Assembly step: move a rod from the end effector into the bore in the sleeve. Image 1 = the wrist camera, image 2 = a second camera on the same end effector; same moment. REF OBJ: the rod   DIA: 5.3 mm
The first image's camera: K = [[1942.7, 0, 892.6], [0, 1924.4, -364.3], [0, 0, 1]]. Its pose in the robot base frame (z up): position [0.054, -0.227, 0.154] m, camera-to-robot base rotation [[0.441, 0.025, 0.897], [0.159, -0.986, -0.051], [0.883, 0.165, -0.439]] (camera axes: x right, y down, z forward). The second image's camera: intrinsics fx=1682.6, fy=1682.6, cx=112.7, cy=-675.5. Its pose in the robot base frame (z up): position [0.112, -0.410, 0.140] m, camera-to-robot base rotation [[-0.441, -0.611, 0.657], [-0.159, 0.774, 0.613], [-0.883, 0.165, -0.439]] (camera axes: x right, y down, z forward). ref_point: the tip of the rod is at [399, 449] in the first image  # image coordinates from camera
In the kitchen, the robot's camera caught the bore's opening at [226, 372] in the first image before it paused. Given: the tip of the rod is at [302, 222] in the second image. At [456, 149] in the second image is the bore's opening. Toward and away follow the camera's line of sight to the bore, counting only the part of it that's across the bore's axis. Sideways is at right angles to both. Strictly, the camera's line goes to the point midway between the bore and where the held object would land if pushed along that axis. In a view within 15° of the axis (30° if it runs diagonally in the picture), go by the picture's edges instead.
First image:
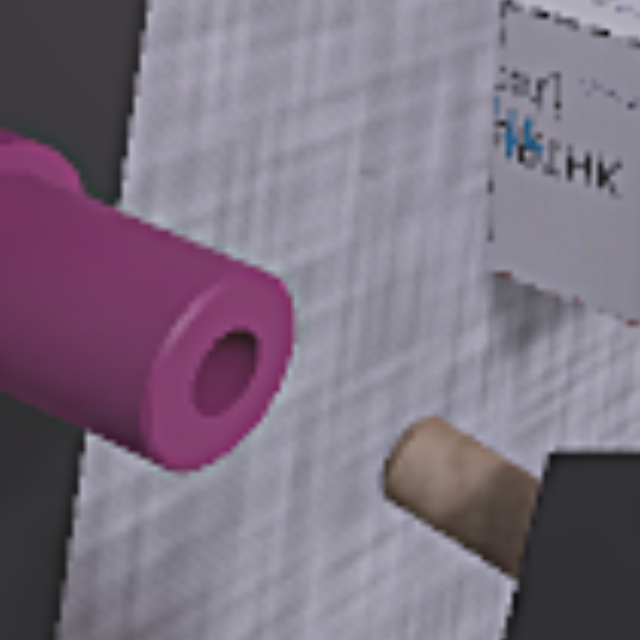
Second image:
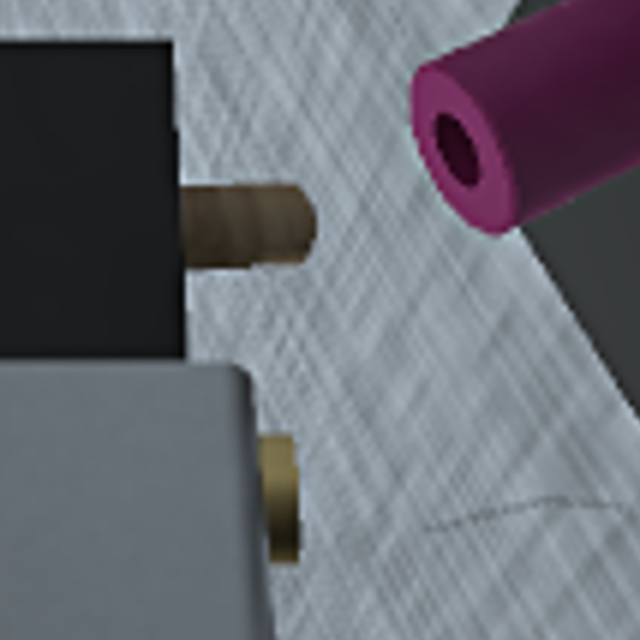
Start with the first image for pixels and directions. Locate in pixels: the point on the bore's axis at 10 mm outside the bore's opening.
[346, 426]
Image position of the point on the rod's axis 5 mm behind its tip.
[468, 492]
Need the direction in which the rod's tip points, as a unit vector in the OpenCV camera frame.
[-0.88, -0.43, 0.20]
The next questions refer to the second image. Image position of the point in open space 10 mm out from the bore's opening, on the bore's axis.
[349, 201]
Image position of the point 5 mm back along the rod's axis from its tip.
[245, 225]
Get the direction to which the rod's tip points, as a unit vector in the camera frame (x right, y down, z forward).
[0.88, 0.19, 0.44]
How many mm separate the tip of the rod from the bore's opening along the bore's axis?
14.1 mm
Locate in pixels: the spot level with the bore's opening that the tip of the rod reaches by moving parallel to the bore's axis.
[456, 148]
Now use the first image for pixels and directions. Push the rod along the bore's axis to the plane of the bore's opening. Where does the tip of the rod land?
[227, 371]
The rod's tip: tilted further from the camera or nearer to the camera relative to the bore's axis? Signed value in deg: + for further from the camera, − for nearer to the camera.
-20
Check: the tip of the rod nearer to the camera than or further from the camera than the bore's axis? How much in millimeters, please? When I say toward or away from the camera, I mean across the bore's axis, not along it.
0.1 mm further
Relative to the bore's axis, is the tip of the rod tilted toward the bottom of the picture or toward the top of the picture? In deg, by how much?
7° up
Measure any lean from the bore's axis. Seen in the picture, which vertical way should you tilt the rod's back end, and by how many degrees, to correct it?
Up, 7°
